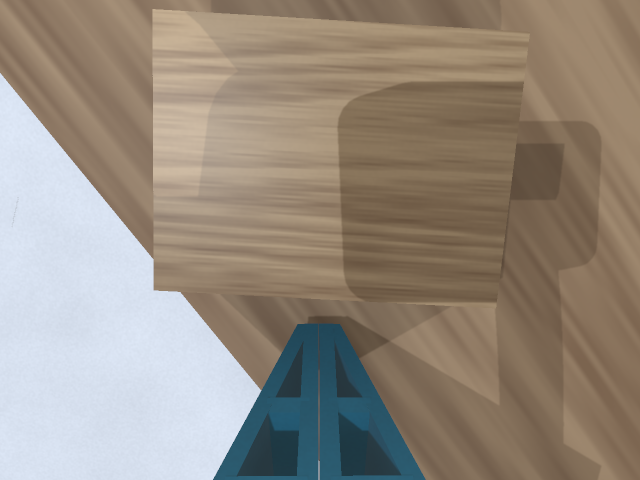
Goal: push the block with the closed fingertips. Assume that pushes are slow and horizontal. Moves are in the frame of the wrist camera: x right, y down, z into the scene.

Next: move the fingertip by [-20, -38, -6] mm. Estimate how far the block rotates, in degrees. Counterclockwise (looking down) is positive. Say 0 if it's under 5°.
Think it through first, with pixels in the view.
The push goes from [318, 351] to [231, 192].
In the view, it goes mostly up.
The center of mass is at [330, 167].
The push's line passes left of the center of mass.
Pushing up, left of the center of mass, turns it clockwise.
Answer: -34
